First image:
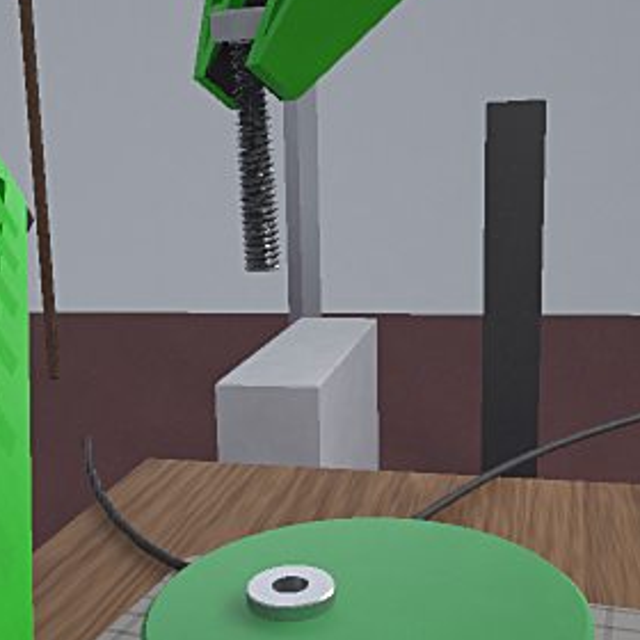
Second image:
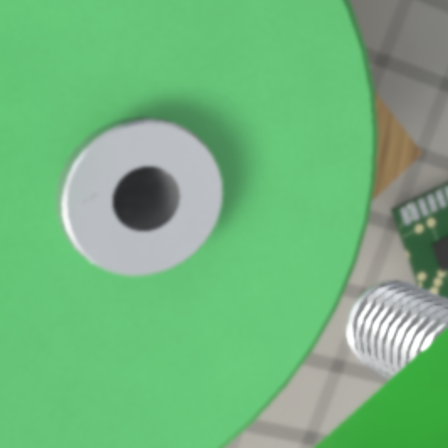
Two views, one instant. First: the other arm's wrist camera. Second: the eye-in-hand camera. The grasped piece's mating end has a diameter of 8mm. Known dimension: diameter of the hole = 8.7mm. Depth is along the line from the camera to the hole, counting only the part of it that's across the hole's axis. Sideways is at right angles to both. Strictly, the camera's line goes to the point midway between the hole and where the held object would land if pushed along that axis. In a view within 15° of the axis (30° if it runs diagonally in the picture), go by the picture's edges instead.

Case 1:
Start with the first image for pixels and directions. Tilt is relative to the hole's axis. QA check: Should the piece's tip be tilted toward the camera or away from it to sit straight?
The tip should be tilted 2° toward the camera.
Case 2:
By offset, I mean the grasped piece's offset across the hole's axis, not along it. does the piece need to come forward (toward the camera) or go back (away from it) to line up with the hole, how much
back, 1.3 mm
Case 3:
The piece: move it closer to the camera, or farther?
Farther
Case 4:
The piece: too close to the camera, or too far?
Too close
